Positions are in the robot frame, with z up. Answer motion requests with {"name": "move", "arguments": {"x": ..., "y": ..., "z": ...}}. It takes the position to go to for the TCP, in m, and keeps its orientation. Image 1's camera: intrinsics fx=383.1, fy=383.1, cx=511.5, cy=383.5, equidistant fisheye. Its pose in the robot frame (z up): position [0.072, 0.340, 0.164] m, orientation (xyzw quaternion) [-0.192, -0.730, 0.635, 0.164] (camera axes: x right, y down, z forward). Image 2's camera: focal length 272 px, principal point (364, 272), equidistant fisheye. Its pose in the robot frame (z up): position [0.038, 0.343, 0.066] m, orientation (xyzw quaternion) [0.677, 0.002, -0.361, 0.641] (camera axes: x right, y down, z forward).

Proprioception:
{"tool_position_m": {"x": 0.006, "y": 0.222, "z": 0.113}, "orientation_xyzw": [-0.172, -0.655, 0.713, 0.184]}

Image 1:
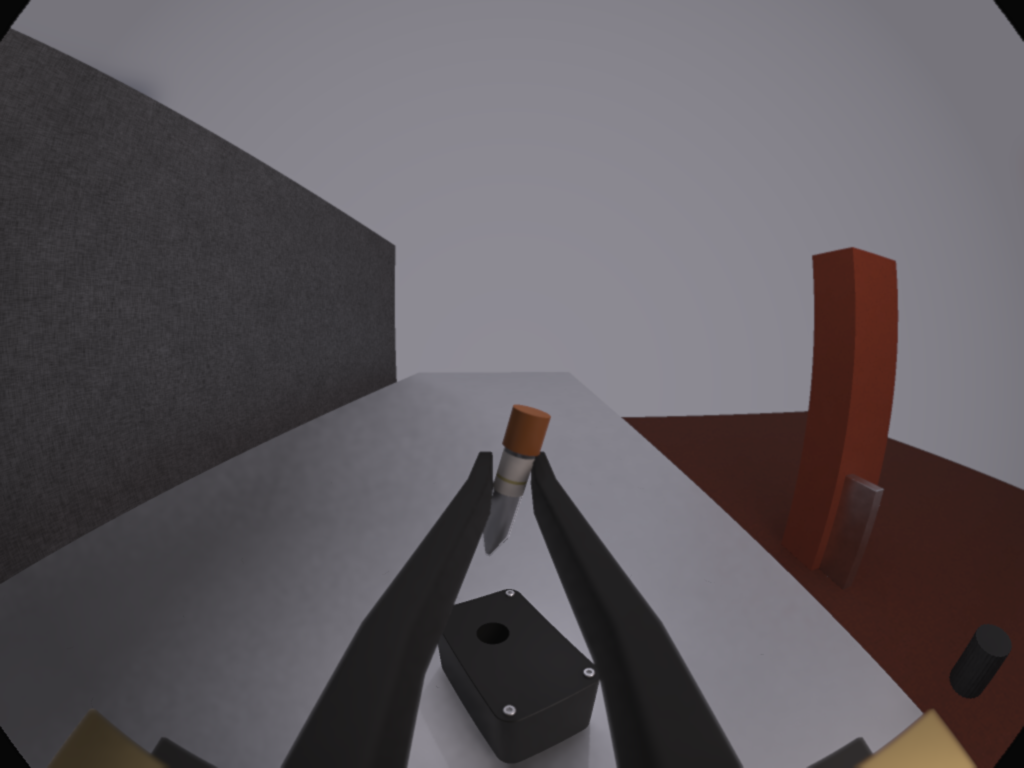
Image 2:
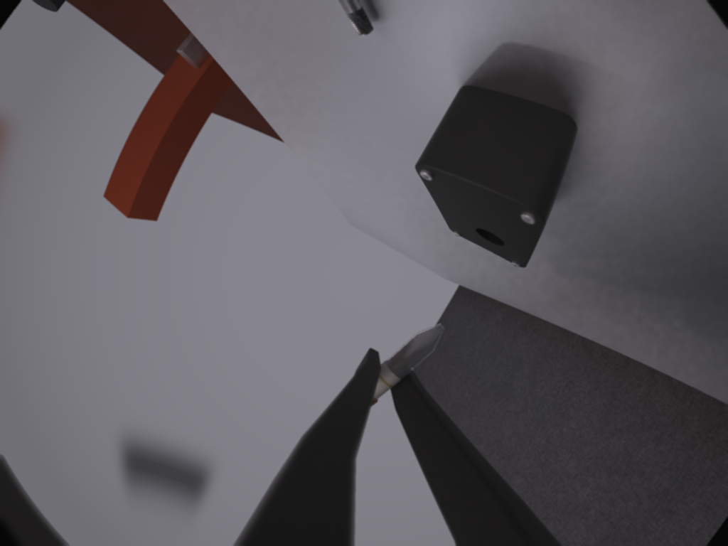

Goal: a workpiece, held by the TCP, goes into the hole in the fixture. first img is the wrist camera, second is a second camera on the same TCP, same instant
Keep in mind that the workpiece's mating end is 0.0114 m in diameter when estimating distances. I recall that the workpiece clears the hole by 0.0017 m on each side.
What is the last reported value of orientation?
[-0.172, -0.655, 0.713, 0.184]

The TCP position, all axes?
{"x": 0.006, "y": 0.222, "z": 0.113}

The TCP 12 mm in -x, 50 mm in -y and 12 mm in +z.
{"name": "move", "arguments": {"x": -0.006, "y": 0.172, "z": 0.125}}

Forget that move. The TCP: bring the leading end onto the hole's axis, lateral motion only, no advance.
{"name": "move", "arguments": {"x": 0.005, "y": 0.223, "z": 0.113}}
